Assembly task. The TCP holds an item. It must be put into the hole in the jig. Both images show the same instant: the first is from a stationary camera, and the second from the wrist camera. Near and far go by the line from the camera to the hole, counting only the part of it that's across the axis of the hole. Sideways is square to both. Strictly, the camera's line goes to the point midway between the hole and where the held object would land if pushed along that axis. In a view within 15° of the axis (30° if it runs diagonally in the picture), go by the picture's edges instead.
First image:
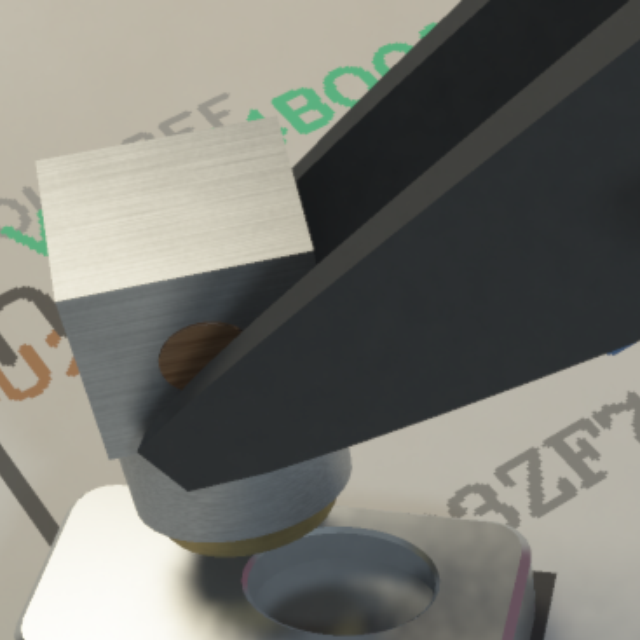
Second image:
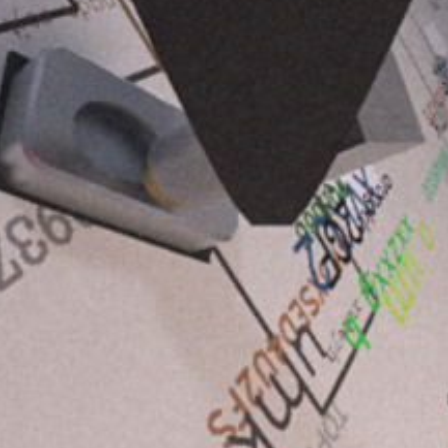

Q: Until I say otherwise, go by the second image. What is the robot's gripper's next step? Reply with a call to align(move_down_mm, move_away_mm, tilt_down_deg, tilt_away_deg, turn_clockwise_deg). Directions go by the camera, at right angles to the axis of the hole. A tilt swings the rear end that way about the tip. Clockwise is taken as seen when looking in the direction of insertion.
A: align(-17.3, -7.9, 1, -1, 24)

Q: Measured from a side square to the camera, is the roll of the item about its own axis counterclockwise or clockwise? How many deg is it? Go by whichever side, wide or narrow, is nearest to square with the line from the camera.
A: 14.9 deg clockwise

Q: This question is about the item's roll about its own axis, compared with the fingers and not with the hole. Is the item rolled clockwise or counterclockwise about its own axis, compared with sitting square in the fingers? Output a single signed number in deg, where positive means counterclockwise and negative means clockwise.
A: +24.0
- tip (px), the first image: [251, 511]
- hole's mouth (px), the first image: [340, 580]
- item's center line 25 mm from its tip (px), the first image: [226, 416]
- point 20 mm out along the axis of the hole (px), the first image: [326, 504]
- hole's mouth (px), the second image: [121, 141]
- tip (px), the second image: [176, 176]
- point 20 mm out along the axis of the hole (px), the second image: [164, 117]
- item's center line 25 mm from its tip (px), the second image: [236, 147]
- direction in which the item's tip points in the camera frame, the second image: [-0.77, 0.29, 0.57]
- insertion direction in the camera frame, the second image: [-0.77, 0.26, 0.59]
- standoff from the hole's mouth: 7.0 mm
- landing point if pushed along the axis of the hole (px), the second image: [162, 183]
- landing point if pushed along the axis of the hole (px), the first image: [257, 537]
